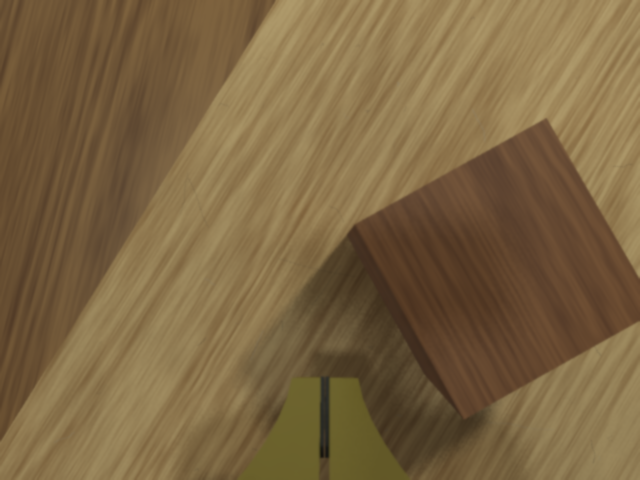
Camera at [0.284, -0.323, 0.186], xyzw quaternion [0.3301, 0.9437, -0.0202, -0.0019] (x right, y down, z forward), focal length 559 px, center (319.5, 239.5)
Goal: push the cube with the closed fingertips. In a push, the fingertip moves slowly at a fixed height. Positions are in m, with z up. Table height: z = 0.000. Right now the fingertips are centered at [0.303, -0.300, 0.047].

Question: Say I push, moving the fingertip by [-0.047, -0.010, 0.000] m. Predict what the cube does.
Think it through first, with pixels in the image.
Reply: The push goes from [324, 382] to [447, 232].
In the image, it goes mostly up.
The center of mass is at [475, 266]. Projected to the push's height, it's at [498, 266].
The push's line passes left of the center of mass.
Pushing up, left of the center of mass, turns it clockwise.
Answer: It slides, and turns clockwise by about 20° (seen from above).
